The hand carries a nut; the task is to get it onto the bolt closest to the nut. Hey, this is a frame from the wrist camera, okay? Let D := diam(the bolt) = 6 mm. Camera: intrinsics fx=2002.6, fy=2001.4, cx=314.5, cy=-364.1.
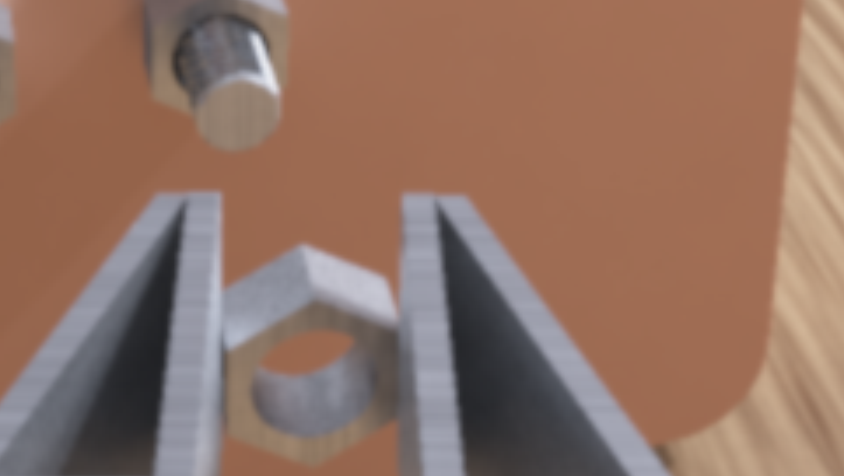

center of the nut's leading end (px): [300, 324]
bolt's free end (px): [239, 115]
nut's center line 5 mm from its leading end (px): [314, 383]
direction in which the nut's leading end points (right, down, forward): [-0.16, -0.32, 0.93]
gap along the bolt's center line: 21.5 mm
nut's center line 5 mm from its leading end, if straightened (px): [318, 382]
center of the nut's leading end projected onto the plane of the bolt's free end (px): [235, 119]

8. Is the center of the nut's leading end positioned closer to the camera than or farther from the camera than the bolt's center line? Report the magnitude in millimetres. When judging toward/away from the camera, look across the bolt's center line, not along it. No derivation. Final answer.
farther, 0.2 mm

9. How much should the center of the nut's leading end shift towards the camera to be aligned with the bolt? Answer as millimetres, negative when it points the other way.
0.2
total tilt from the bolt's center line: 3°
